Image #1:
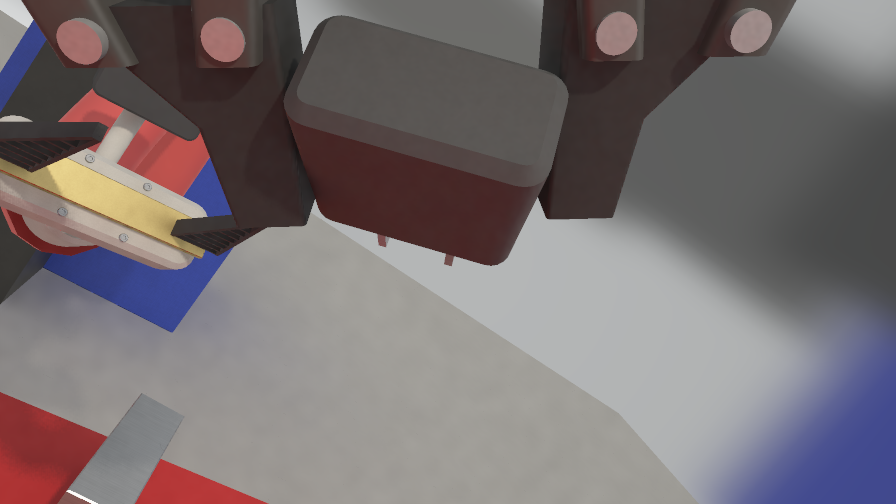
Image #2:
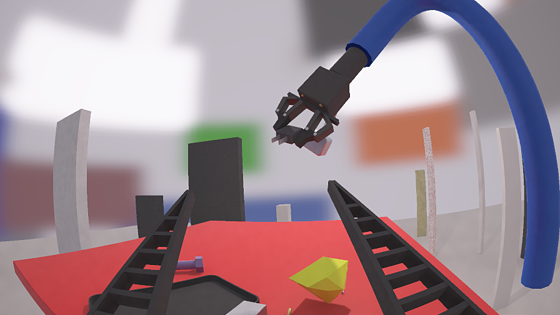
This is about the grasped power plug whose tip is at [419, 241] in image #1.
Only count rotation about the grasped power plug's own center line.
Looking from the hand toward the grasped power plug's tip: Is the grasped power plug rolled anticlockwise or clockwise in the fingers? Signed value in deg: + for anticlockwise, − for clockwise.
-18
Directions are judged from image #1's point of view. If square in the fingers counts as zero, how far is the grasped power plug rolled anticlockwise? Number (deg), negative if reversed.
-18
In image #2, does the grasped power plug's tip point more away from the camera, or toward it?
Toward
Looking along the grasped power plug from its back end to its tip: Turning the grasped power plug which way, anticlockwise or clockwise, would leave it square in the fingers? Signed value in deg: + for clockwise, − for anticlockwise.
-18
